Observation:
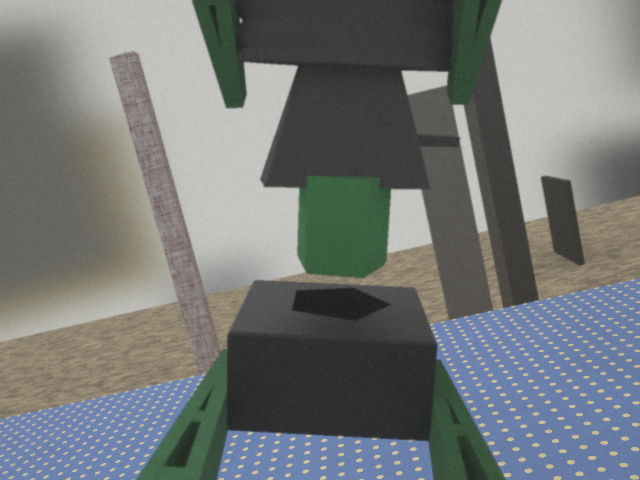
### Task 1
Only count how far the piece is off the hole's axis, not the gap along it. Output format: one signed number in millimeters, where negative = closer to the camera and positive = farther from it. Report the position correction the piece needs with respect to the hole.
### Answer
-3.5
